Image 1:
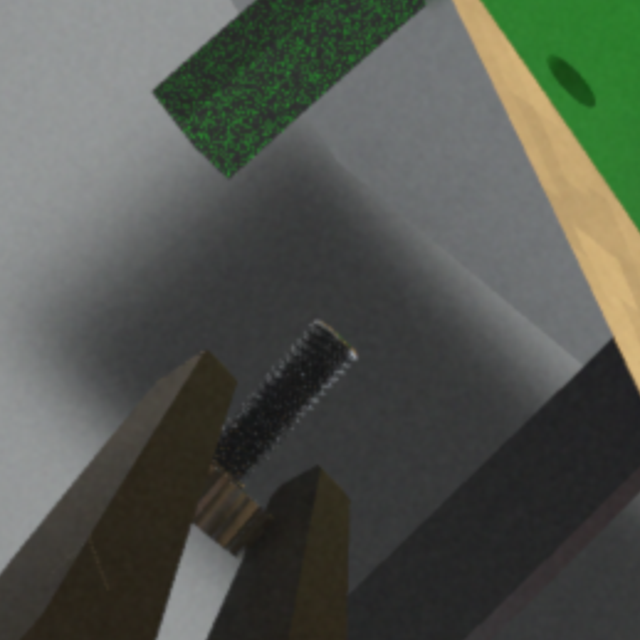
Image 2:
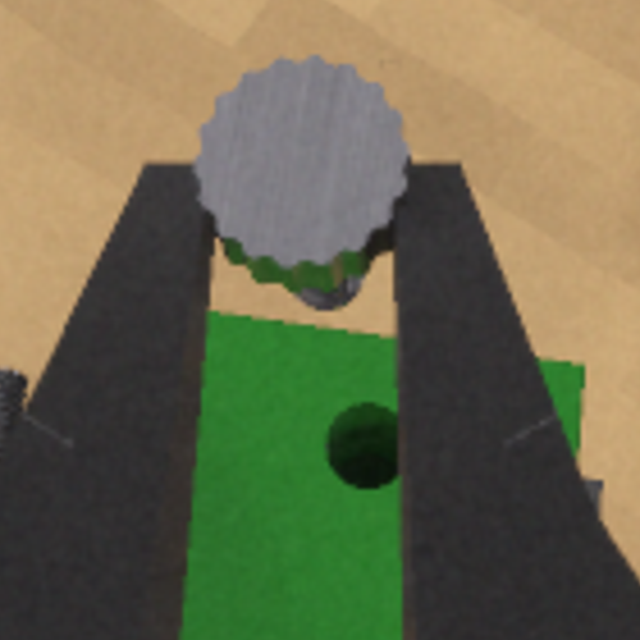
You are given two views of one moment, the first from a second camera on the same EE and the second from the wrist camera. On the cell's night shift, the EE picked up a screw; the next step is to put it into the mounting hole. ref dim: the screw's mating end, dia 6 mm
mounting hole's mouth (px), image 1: (571, 81)
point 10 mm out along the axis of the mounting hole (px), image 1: (502, 143)
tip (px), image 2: (326, 272)

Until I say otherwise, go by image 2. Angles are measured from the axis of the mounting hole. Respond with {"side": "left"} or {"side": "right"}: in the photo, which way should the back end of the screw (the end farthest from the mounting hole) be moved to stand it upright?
{"side": "right"}

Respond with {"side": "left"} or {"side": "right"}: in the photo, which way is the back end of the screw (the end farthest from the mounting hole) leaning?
{"side": "left"}
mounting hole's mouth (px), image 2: (368, 445)
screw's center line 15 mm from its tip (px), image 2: (311, 201)
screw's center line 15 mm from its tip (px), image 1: (238, 449)
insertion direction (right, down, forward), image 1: [0.71, -0.68, 0.17]

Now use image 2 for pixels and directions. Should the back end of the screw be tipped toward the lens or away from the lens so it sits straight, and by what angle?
Away from the lens, 5°

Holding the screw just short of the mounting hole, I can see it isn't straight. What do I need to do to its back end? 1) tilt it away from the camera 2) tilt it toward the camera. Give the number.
1
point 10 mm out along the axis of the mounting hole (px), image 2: (368, 402)

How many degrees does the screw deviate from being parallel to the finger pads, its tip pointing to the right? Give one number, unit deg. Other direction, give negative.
+4
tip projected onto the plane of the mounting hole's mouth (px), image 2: (331, 446)
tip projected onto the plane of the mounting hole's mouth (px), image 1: (588, 104)

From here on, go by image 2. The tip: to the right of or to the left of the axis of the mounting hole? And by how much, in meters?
left, 0.0032 m

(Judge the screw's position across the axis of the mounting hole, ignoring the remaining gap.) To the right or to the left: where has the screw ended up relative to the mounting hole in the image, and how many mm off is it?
To the left, 3.2 mm
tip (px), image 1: (337, 337)

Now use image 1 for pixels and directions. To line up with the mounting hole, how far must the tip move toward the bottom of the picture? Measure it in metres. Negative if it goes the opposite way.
-0.0031

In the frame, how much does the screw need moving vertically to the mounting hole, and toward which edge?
3.1 mm, toward the top edge

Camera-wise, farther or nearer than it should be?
Farther
